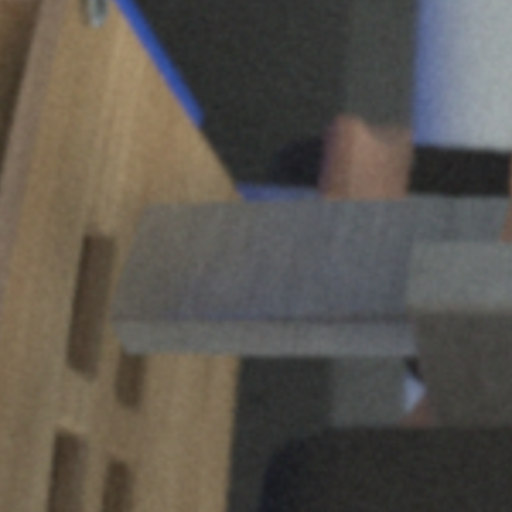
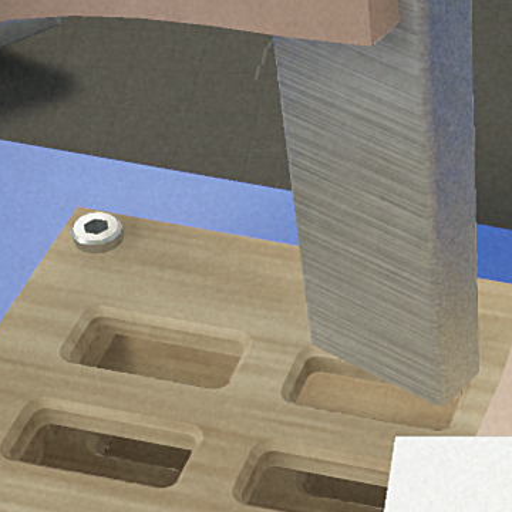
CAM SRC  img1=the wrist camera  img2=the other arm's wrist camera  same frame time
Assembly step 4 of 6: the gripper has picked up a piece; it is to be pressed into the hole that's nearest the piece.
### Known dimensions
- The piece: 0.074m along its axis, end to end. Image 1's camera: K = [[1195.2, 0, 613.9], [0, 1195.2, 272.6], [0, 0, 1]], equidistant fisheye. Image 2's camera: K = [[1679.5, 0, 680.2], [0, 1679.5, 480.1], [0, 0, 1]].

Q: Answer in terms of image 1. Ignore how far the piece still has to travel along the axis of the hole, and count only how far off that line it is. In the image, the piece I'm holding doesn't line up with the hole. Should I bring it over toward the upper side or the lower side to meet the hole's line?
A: lower

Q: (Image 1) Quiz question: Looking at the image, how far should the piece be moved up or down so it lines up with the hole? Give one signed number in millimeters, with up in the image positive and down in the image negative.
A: -2.7 mm

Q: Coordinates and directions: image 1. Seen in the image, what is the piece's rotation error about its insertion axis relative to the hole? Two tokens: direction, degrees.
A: clockwise 20

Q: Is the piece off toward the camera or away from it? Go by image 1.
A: away
